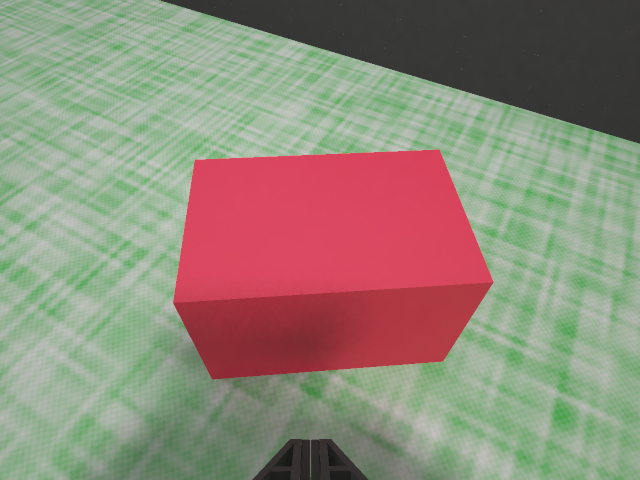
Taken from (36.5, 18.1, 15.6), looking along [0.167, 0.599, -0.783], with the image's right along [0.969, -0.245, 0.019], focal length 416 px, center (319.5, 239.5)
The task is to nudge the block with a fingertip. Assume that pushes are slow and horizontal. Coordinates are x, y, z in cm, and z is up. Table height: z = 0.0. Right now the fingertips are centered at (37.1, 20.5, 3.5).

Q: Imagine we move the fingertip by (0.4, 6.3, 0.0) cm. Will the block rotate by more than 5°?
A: Yes
